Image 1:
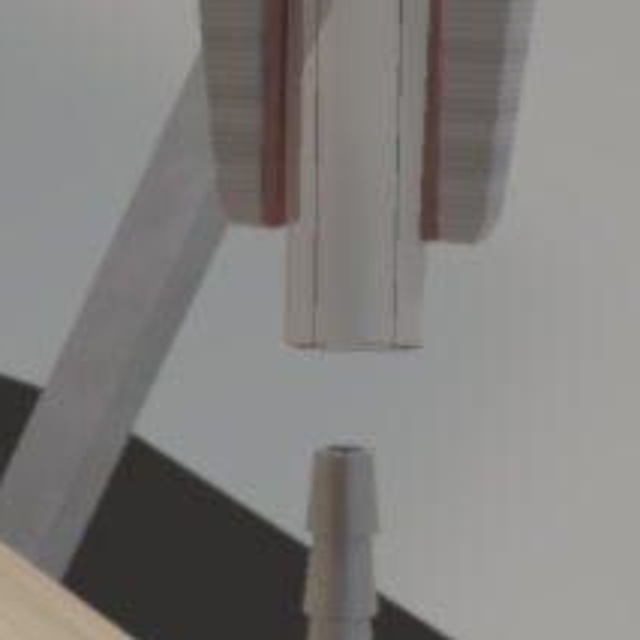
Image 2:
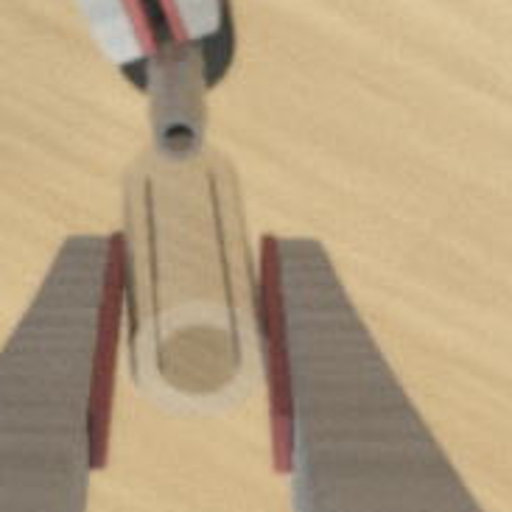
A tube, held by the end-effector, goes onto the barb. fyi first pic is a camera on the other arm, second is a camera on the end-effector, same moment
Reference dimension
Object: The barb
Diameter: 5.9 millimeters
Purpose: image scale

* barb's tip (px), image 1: (344, 449)
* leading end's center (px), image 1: (354, 346)
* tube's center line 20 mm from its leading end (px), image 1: (358, 75)
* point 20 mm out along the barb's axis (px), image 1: (350, 183)
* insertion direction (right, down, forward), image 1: [-0.02, 0.95, 0.31]
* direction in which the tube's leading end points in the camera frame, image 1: [-0.01, 0.97, 0.24]
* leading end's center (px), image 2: (180, 188)
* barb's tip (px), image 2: (179, 138)
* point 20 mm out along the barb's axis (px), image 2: (183, 228)
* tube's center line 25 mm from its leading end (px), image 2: (196, 337)
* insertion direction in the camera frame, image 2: [0.02, -0.43, 0.90]
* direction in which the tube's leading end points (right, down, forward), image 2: [-0.01, -0.49, 0.87]
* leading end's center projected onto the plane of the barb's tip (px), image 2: (178, 155)
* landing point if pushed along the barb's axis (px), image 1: (351, 445)

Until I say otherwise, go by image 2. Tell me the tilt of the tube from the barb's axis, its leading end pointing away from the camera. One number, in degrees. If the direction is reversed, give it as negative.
-4

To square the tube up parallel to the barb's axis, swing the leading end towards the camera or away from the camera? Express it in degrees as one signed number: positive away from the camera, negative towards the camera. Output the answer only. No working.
+4

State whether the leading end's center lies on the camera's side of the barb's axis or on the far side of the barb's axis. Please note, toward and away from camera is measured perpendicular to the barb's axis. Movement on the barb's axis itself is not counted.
far side

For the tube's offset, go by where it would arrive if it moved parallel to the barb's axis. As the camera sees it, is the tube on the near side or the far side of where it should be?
the far side

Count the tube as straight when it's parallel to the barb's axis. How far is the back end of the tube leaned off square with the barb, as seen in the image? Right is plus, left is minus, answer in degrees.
2°

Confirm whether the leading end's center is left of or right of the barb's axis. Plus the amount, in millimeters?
0 mm

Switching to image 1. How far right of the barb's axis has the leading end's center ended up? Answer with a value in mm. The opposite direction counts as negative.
+1

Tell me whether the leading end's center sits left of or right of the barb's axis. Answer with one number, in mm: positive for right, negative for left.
+1
